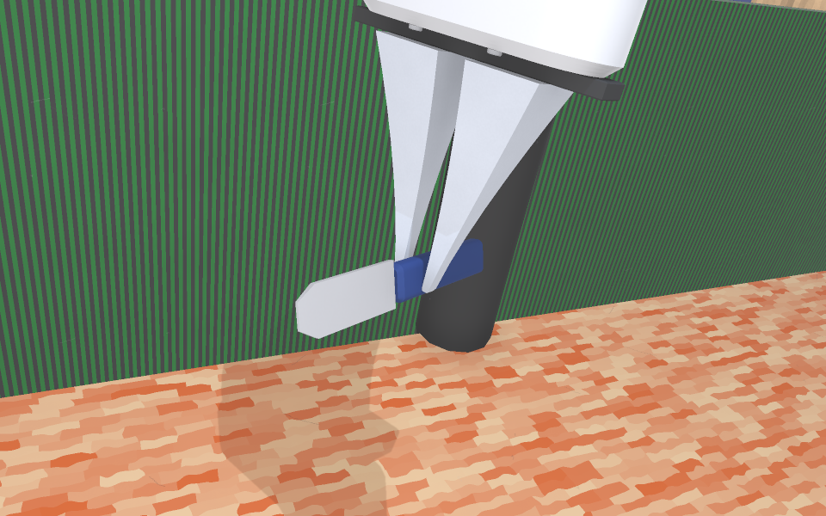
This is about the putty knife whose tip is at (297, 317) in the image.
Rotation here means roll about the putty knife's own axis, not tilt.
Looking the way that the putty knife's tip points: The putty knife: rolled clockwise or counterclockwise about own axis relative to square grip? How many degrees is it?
19° clockwise
